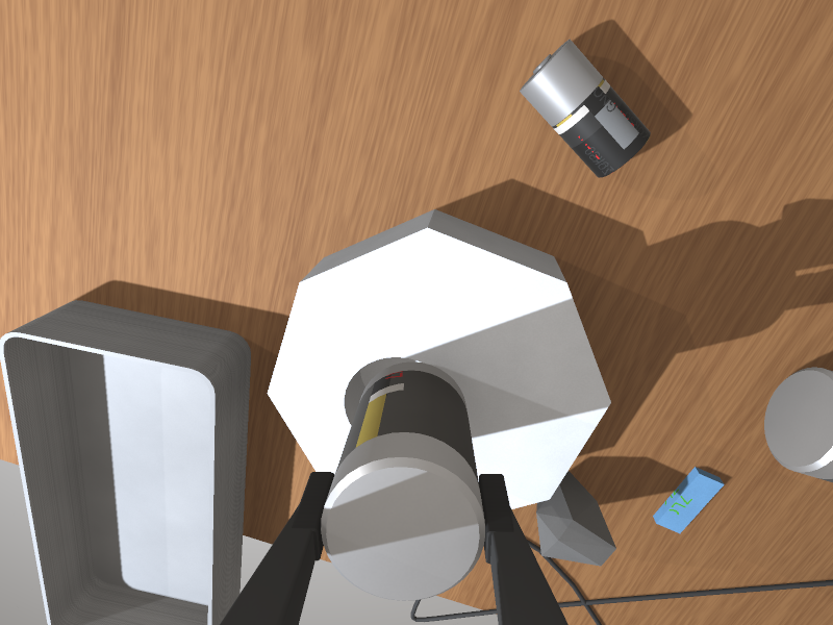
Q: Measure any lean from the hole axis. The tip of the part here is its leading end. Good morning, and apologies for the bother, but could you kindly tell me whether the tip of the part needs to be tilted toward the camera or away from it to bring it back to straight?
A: Toward
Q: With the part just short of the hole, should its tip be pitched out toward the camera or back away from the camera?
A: Out toward the camera
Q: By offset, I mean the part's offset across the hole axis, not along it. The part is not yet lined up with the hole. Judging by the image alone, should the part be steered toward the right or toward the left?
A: Toward the left
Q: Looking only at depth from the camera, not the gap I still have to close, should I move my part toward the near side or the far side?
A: Toward the far side.
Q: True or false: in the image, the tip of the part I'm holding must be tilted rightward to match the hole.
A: True
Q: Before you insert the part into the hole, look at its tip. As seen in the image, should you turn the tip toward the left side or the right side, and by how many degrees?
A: The right side, 3 degrees
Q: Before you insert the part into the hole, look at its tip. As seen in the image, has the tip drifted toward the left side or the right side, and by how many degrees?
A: The left side, 3 degrees
